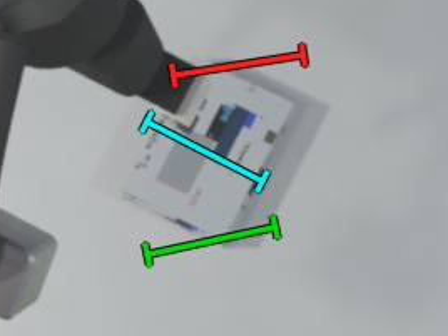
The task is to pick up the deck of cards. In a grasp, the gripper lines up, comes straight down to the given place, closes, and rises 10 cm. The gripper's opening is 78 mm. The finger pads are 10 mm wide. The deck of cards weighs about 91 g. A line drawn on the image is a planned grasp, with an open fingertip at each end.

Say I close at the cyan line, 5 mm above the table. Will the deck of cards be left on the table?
No
